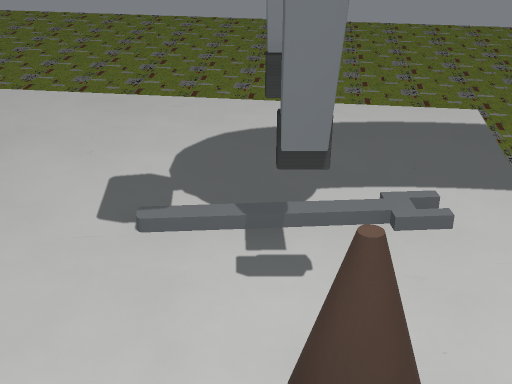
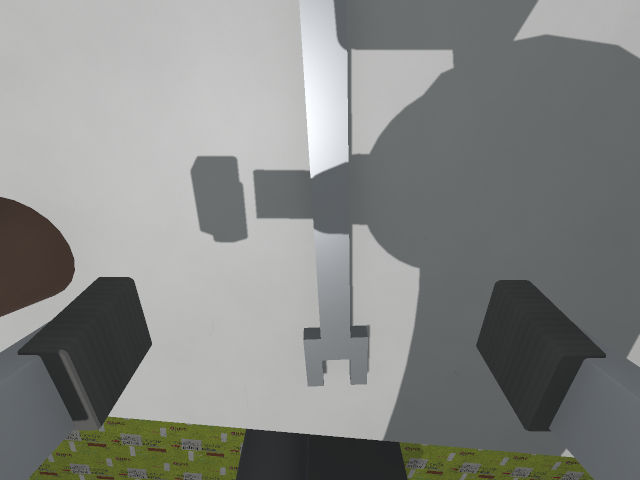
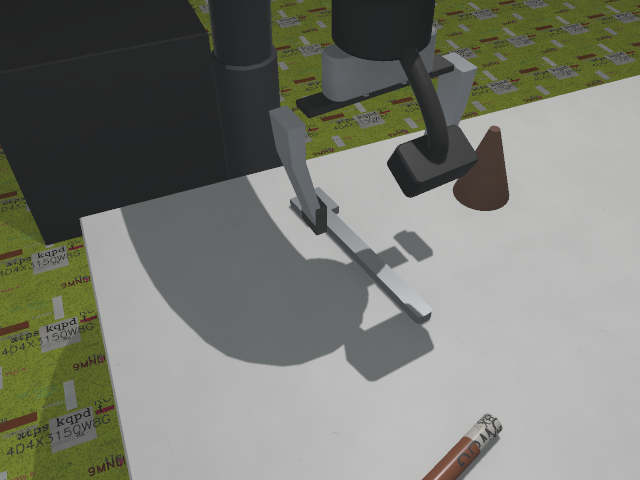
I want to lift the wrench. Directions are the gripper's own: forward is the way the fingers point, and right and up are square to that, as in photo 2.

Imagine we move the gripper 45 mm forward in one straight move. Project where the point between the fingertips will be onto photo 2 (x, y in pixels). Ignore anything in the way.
[316, 246]

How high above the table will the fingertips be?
21 mm

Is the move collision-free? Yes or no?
Yes

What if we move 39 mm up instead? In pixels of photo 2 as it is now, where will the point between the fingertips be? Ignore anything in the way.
[316, 191]

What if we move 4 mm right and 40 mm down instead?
[326, 402]

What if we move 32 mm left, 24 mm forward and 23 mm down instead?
[236, 319]
